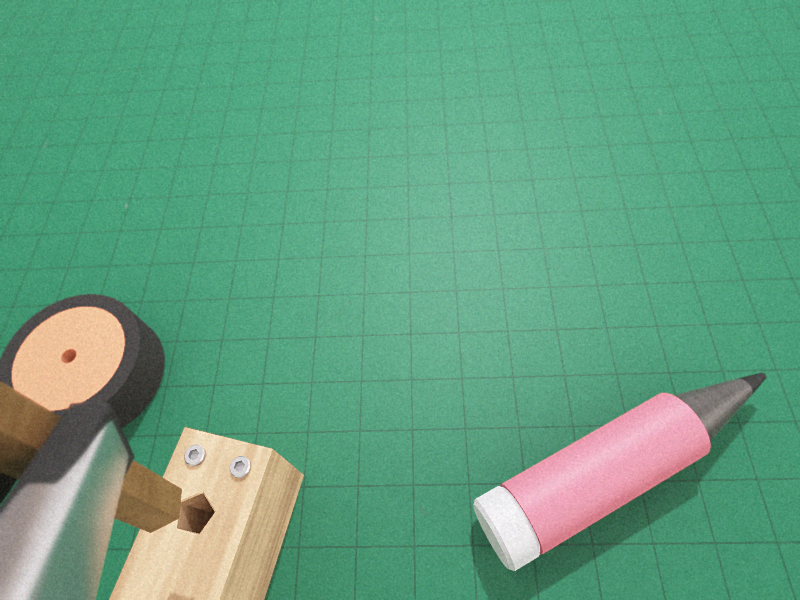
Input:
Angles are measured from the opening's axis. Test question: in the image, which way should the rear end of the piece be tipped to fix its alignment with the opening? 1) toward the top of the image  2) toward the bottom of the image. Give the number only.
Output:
2

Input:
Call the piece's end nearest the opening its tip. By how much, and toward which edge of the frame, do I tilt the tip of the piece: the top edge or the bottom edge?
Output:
5.1° toward the top edge

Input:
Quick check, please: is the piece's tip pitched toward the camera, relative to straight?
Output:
Yes

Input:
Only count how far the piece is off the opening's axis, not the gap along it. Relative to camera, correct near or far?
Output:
Far
